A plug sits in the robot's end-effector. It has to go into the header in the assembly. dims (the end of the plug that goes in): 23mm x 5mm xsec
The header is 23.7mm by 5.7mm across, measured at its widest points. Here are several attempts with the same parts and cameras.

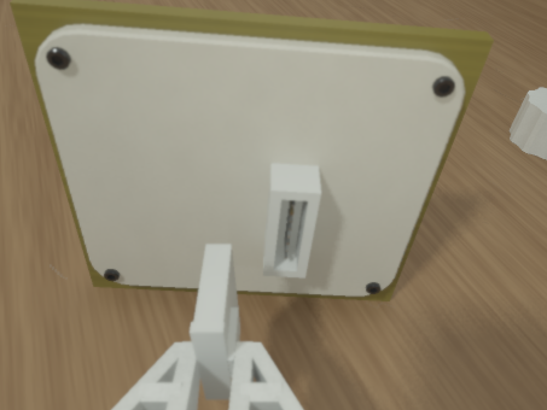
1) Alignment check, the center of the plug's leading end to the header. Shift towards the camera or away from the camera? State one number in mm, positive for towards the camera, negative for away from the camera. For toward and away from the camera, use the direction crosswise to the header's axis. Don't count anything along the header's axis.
+2.3

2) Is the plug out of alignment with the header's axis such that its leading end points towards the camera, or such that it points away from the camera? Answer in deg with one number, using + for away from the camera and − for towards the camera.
0

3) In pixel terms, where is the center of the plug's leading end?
(223, 279)

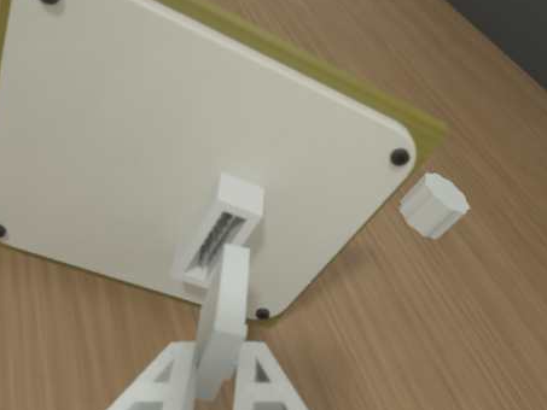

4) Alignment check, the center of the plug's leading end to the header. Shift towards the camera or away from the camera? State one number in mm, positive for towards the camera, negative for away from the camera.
+0.1

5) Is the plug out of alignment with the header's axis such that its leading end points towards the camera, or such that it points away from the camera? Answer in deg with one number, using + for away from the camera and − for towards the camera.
0

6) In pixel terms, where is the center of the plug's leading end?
(223, 280)

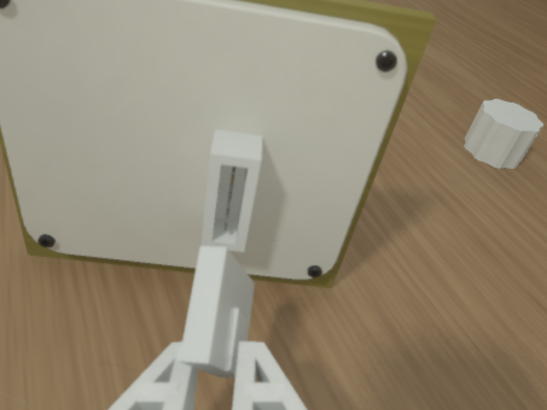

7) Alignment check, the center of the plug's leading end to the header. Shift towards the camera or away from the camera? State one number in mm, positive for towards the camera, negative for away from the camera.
+1.7

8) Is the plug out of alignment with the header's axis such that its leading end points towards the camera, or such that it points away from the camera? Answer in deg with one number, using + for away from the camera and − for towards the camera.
-24

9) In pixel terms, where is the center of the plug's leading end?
(230, 265)

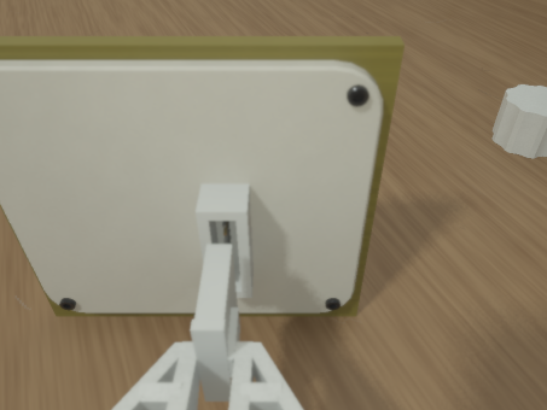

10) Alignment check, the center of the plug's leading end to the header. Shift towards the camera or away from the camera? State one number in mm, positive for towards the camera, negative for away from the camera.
0.0

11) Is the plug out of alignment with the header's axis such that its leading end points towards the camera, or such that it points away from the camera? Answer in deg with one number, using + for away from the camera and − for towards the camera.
0

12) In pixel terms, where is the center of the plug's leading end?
(223, 280)

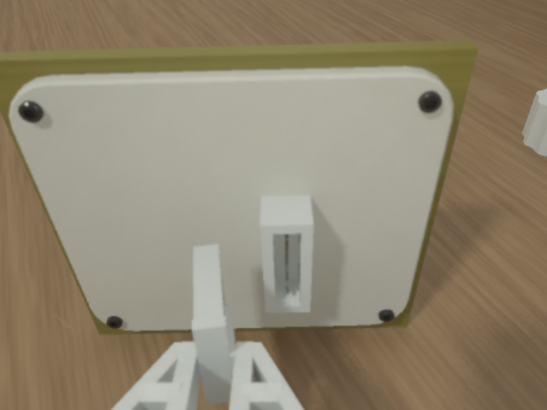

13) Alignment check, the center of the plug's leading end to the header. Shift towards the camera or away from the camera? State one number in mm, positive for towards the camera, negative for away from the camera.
+1.6

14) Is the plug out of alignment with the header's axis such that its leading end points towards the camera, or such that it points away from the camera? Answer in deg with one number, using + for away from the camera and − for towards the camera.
+1

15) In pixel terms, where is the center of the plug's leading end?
(210, 282)

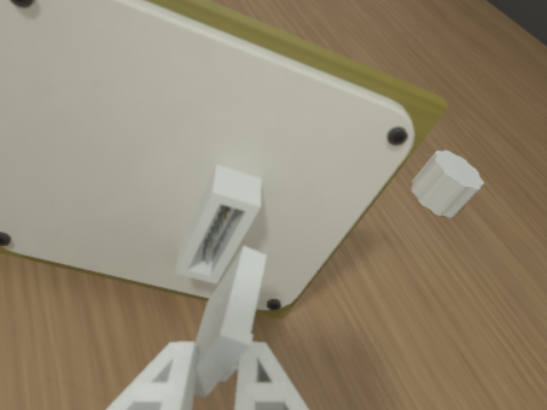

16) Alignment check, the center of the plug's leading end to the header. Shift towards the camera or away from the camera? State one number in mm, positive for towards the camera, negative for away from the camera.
+1.3

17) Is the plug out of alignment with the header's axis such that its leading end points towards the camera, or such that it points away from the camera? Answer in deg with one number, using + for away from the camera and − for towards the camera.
-1

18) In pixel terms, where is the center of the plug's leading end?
(235, 279)

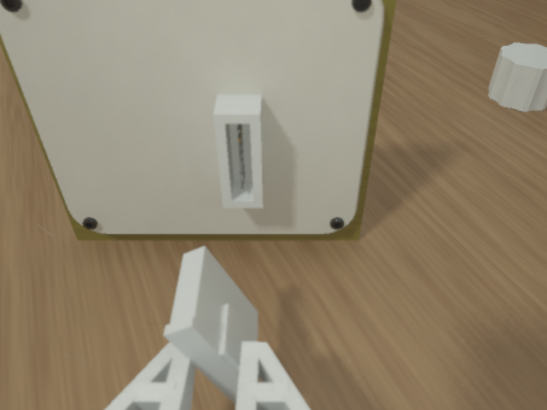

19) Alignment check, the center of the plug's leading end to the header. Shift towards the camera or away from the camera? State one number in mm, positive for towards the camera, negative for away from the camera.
+11.8

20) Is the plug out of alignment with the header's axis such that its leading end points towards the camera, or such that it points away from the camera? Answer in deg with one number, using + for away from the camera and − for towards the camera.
+4

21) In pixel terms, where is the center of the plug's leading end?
(222, 283)

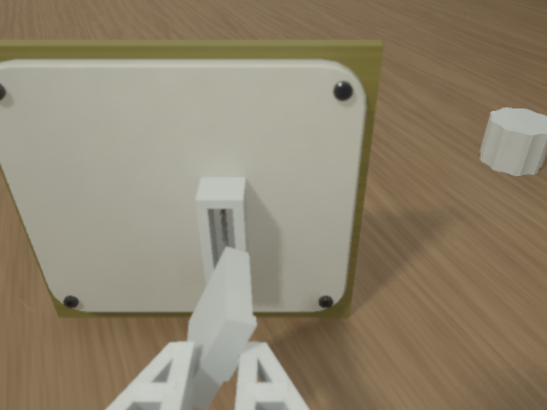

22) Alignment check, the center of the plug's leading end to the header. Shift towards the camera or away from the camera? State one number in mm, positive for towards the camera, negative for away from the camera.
+0.1

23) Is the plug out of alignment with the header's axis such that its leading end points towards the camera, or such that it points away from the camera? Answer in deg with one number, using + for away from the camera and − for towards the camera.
+3

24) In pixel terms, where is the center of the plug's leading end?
(217, 287)
